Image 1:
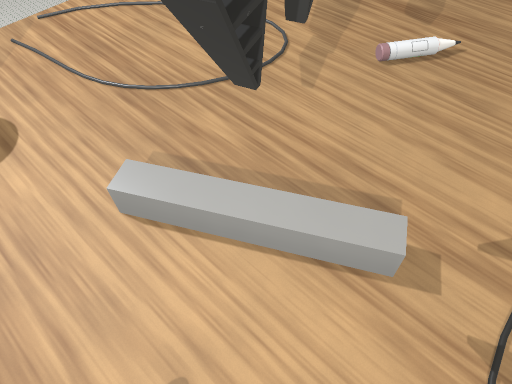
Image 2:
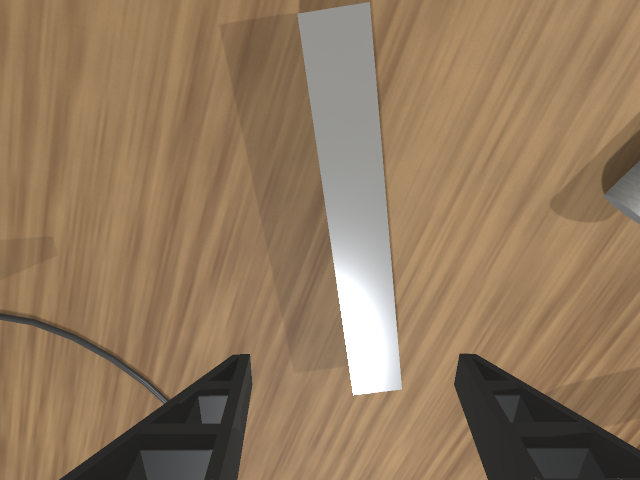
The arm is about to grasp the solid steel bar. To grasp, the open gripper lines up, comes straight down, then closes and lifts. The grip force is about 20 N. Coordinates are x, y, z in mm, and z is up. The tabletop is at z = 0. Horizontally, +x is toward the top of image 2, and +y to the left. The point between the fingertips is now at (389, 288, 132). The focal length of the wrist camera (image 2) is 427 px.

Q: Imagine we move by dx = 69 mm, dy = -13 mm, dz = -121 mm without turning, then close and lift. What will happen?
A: A finger hits the solid steel bar on the way in.

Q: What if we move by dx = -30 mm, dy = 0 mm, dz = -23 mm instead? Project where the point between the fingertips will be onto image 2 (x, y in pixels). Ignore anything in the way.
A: (344, 392)

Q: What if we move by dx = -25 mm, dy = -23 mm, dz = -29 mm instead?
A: (414, 368)

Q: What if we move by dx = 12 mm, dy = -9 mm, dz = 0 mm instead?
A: (394, 330)

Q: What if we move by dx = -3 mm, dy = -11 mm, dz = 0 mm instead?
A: (400, 377)
